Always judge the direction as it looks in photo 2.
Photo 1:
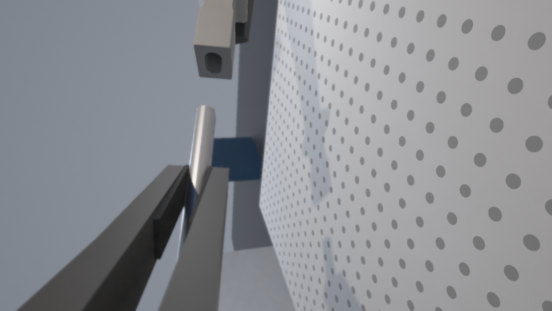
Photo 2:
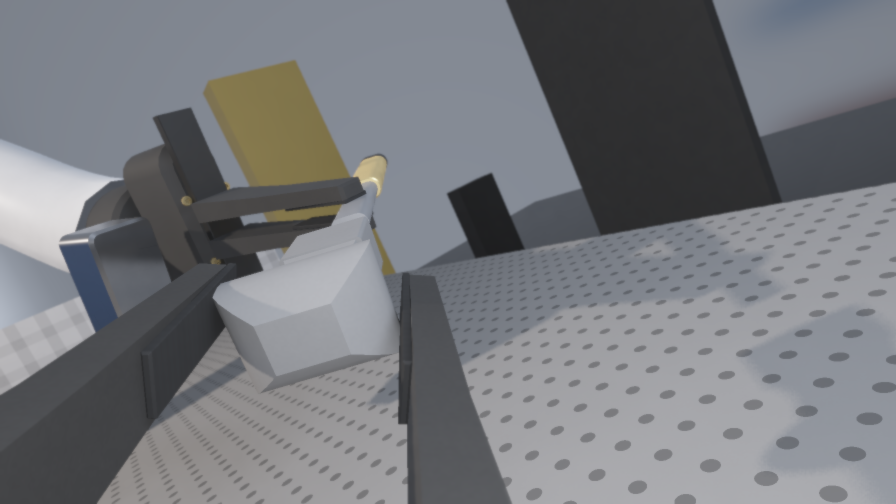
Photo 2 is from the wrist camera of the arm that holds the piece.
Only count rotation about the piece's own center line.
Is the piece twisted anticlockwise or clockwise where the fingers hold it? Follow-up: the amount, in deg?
anticlockwise, 21 degrees

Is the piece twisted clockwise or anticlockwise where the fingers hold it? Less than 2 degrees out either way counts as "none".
anticlockwise

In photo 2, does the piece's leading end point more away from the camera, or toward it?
away

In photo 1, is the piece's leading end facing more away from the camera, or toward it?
toward
